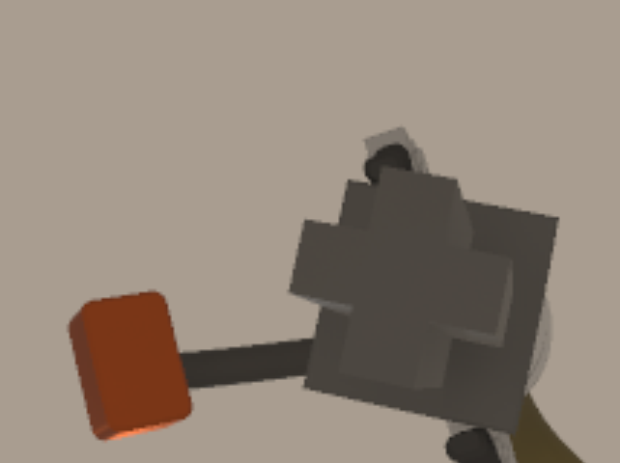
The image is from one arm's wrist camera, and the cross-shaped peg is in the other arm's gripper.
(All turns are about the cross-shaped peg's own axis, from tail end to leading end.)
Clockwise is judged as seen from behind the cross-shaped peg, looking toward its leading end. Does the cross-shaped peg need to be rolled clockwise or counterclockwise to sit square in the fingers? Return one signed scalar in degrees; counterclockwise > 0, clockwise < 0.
-28
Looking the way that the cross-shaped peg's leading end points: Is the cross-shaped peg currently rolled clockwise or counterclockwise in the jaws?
counterclockwise
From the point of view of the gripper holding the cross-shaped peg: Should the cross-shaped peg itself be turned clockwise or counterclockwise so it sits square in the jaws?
clockwise
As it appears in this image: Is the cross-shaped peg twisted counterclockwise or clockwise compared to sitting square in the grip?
clockwise
